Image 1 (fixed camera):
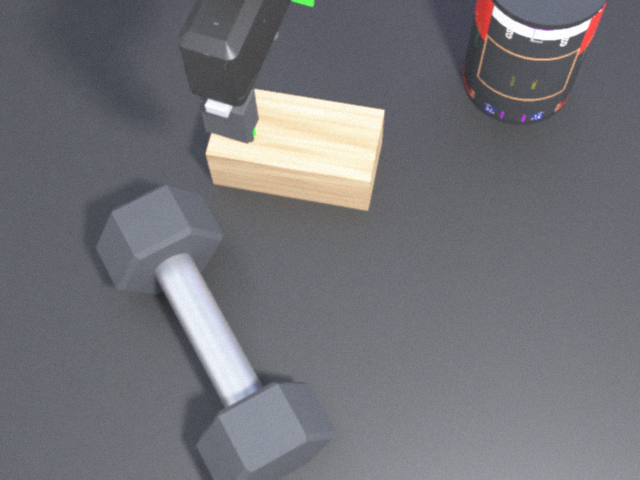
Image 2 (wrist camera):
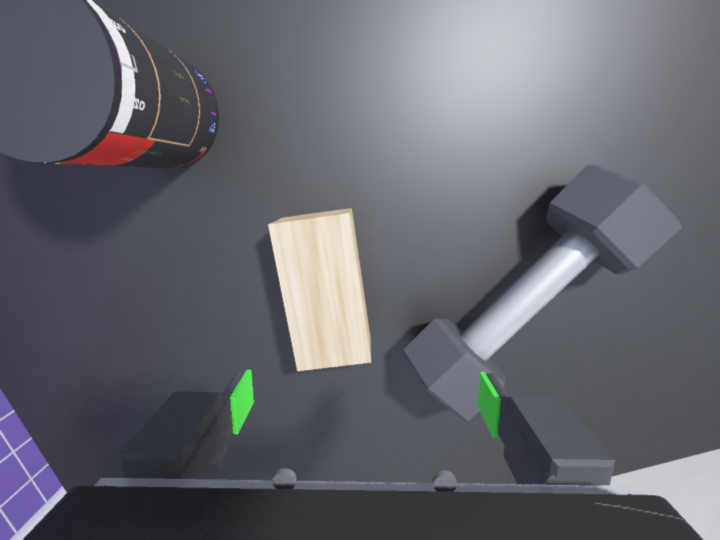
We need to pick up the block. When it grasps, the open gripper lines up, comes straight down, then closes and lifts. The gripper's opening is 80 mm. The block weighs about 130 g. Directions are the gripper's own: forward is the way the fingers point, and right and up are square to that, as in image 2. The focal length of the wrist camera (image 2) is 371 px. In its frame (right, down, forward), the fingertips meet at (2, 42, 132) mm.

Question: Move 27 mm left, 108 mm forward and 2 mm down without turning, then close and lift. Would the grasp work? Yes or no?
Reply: No

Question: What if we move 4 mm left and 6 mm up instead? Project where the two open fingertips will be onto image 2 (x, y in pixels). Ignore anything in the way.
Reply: (240, 370) and (468, 372)

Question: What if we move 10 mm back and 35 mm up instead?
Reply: (235, 300) and (496, 302)
